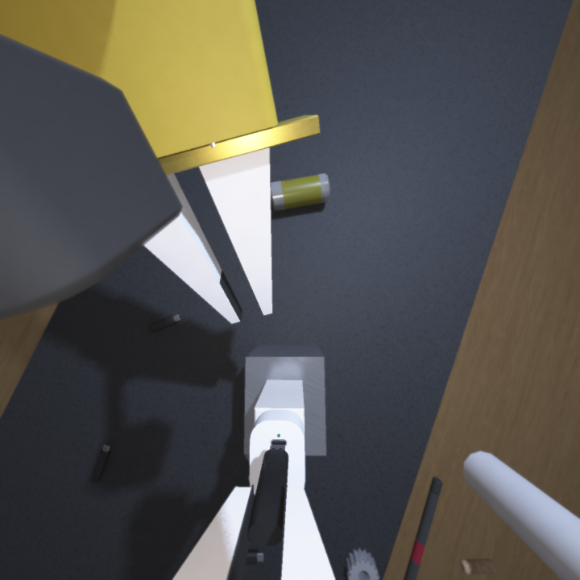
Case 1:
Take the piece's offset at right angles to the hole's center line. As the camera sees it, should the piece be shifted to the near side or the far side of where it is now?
the far side
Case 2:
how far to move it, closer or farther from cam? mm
farther, 6 mm
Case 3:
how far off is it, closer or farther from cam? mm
closer, 6 mm
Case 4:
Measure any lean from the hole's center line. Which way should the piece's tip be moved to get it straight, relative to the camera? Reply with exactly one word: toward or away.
away
